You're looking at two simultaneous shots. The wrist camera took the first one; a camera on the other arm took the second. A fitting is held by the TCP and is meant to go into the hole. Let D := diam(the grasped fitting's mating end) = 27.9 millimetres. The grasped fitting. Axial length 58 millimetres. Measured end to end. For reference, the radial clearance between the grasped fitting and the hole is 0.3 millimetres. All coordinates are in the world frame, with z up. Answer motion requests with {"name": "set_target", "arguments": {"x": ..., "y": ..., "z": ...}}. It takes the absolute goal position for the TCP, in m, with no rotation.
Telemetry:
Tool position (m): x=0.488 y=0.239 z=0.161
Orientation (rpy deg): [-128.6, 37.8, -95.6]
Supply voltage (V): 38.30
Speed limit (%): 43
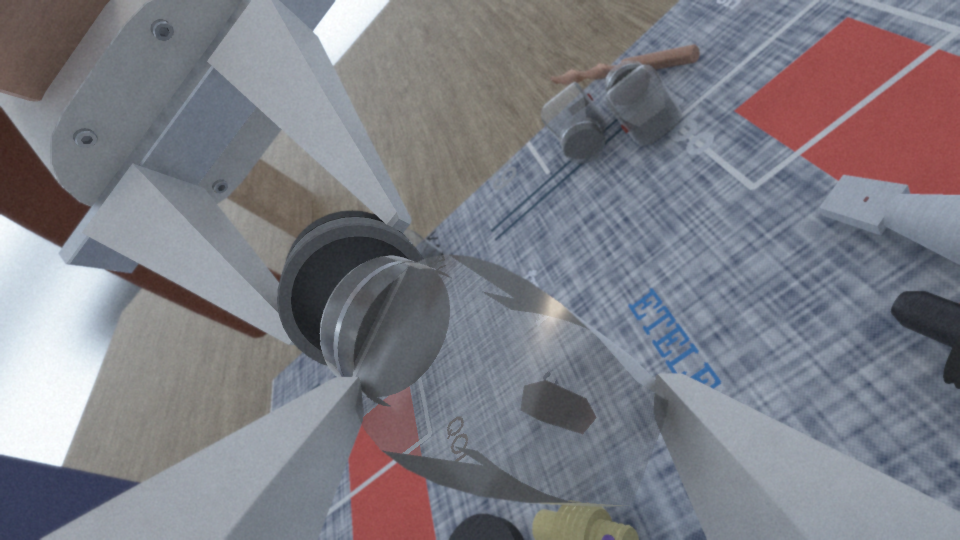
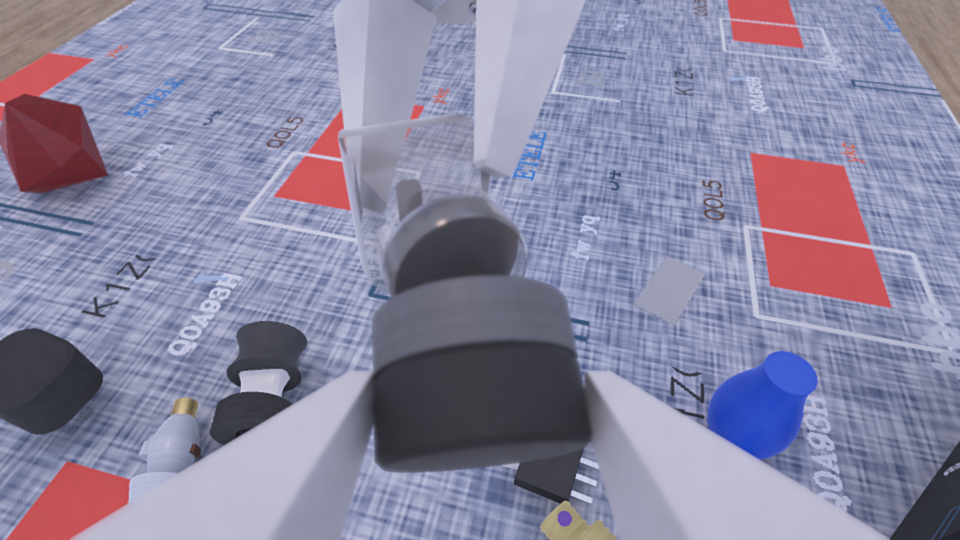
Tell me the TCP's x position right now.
0.488 m
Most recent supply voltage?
38.30 V
